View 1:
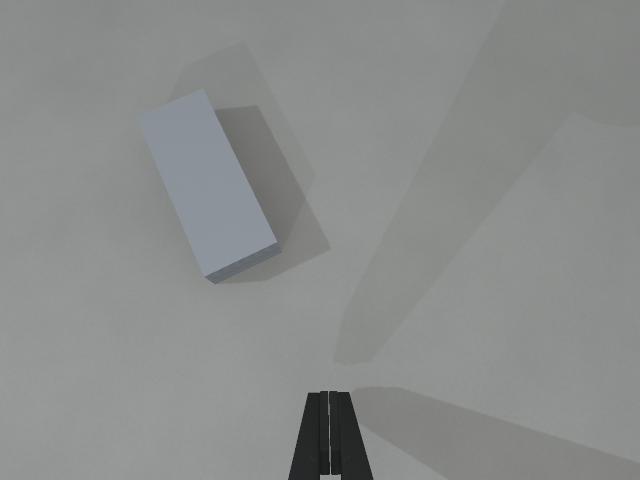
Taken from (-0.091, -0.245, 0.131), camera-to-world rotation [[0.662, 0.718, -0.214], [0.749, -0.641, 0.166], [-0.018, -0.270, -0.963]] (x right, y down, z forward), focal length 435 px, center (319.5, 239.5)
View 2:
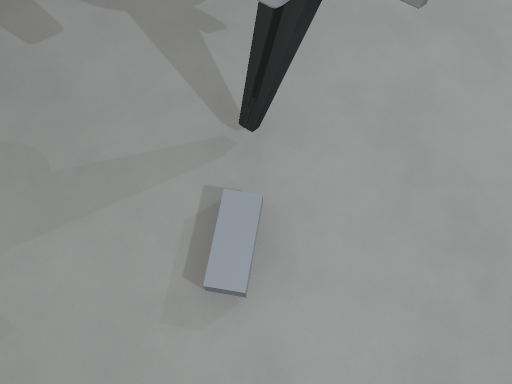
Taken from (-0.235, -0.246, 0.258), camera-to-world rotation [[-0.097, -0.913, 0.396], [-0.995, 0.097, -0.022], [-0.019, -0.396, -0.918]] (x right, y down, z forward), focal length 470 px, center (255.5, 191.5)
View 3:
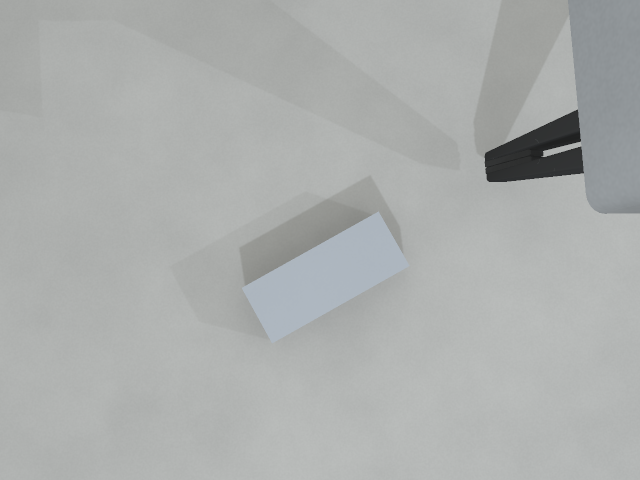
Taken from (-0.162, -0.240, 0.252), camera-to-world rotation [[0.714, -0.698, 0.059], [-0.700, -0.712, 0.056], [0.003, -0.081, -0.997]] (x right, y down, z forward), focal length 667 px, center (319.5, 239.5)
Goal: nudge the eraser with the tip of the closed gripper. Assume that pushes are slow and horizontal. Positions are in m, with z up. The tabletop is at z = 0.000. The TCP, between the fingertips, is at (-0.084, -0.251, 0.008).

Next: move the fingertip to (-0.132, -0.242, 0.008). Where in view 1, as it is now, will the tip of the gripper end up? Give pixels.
(243, 248)

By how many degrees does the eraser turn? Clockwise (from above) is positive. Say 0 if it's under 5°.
0

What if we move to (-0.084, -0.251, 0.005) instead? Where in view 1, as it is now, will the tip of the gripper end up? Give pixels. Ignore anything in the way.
(328, 400)
